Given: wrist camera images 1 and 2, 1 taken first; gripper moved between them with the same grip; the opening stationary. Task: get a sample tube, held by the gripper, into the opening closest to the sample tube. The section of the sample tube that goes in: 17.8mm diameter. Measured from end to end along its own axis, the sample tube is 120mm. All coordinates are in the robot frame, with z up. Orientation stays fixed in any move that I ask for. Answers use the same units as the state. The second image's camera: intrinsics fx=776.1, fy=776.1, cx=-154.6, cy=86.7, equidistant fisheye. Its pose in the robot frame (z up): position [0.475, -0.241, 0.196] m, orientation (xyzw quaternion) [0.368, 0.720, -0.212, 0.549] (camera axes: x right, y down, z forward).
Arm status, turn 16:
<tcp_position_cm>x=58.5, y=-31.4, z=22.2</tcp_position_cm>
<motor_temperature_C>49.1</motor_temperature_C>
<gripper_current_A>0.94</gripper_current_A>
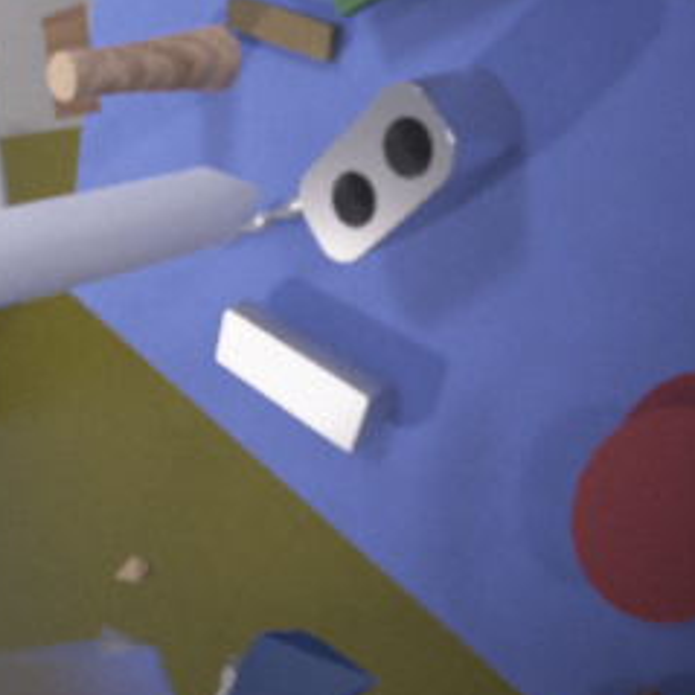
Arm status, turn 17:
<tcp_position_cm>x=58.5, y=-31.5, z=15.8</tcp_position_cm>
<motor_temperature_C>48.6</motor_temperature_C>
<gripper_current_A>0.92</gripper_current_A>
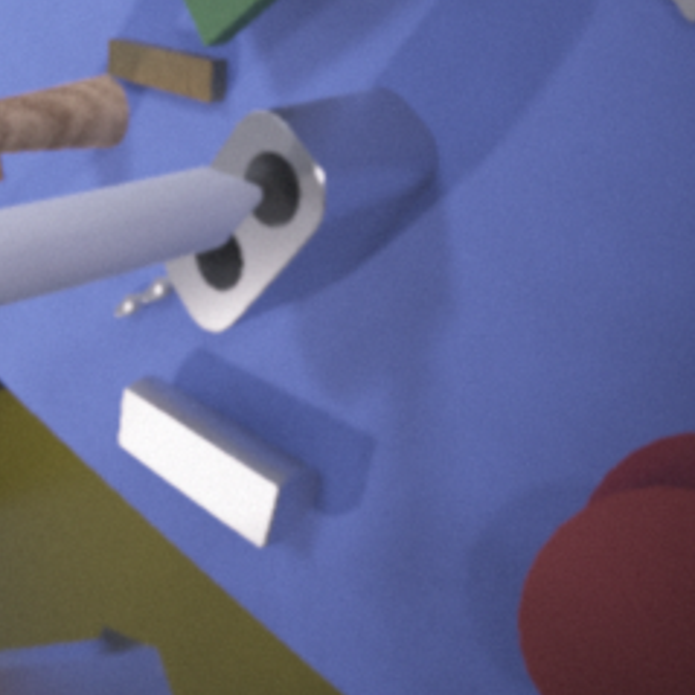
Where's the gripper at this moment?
x=58.5, y=-31.5, z=15.8
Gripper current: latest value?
0.92 A
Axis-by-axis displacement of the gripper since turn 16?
x=0.0, y=-0.1, z=-6.4
